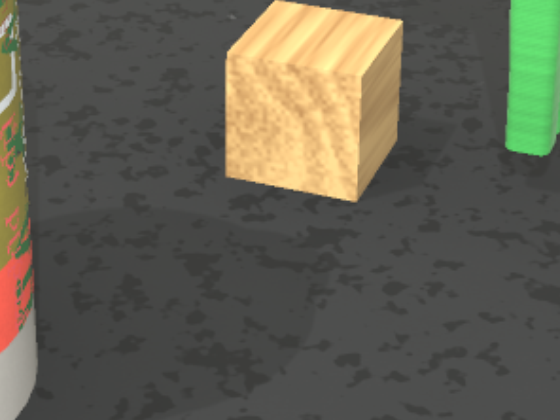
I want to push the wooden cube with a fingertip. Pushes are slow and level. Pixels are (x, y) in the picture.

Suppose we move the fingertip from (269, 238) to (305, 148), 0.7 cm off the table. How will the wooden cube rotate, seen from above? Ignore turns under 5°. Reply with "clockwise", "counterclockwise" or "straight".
straight
